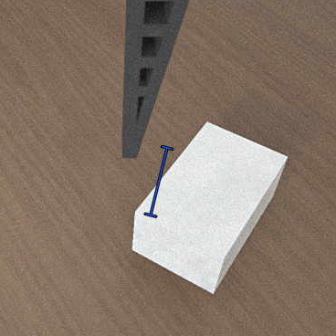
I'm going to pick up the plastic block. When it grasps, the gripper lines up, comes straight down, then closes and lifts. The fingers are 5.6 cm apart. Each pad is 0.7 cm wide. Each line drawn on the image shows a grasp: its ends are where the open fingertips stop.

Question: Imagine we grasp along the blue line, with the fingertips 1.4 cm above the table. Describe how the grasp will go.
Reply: A finger hits the plastic block on the way in.
